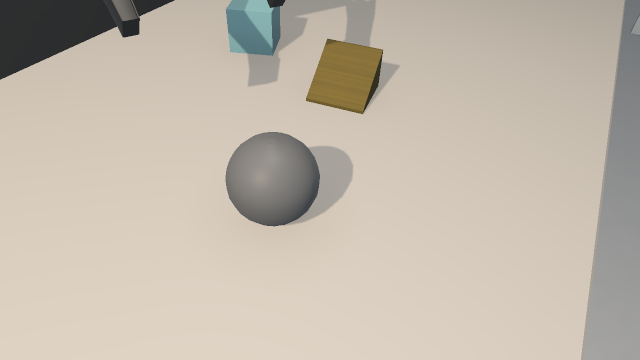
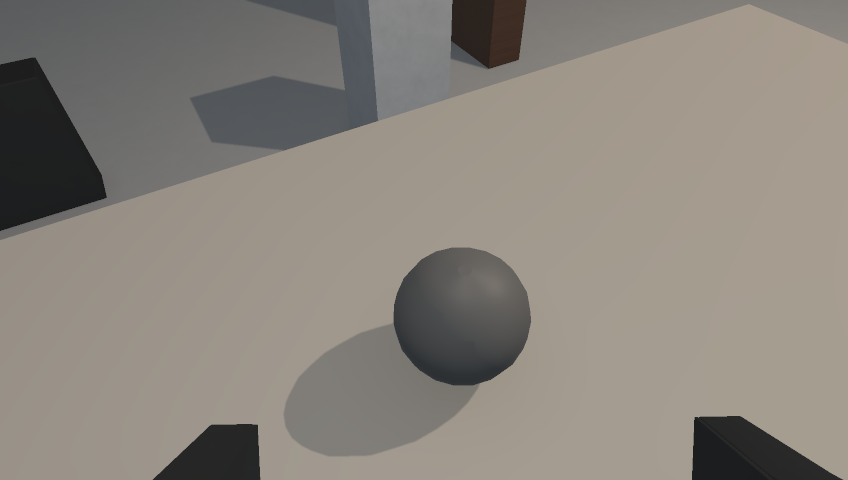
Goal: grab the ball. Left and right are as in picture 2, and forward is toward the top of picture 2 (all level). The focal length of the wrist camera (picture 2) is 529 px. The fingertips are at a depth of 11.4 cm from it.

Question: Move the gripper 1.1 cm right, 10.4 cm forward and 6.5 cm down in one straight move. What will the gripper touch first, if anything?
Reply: Nothing
